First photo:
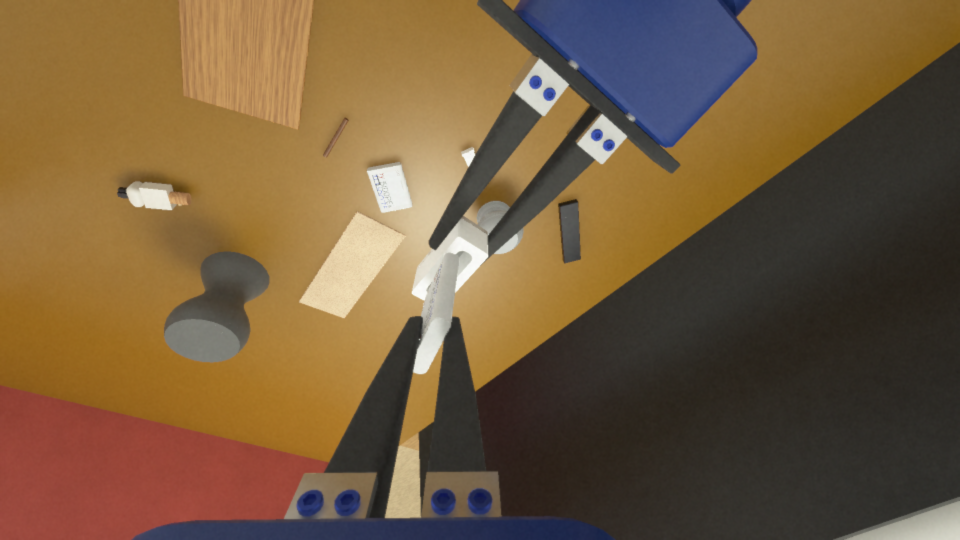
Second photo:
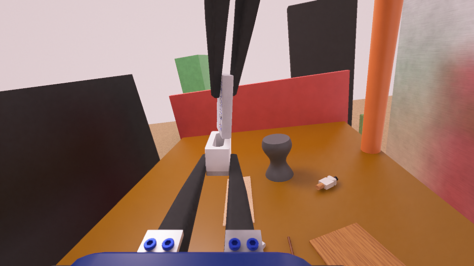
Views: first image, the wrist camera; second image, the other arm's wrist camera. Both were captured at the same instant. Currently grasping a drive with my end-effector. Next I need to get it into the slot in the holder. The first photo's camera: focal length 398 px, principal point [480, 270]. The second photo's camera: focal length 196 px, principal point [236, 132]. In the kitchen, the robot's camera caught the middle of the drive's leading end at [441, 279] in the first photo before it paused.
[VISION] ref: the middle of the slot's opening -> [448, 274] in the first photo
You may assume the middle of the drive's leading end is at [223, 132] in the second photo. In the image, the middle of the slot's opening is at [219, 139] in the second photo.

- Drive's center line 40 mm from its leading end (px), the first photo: [431, 331]
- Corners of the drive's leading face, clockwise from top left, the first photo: [446, 250], [461, 256], [437, 305], [423, 300]
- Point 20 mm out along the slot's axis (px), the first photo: [446, 299]
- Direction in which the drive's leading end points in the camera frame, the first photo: [0.03, -0.56, 0.83]
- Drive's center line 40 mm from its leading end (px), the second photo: [224, 86]
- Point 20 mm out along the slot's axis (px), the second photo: [218, 117]
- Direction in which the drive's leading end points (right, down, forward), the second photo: [-0.05, 0.95, 0.32]
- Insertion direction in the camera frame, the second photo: [0.00, 0.95, 0.31]
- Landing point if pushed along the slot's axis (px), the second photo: [223, 139]
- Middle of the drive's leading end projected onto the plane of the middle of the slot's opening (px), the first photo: [442, 271]
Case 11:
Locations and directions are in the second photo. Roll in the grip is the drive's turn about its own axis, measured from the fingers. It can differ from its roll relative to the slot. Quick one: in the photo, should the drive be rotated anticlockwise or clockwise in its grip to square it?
It should be rotated anticlockwise in its grip.
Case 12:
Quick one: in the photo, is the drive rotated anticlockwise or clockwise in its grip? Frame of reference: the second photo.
It's rotated clockwise in its grip.
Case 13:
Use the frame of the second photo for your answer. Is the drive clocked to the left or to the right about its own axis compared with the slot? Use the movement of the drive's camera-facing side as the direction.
Right
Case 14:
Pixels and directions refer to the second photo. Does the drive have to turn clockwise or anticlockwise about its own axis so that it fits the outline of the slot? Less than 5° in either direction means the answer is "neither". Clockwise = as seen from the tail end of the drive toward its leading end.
Clockwise
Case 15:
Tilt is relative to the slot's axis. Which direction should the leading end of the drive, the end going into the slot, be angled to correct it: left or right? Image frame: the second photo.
right
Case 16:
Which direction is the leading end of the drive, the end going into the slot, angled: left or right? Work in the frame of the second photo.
left
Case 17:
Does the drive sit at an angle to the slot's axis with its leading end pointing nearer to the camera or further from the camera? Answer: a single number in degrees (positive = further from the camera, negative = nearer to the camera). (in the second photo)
1
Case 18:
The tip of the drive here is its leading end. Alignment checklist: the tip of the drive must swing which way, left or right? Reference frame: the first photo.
left
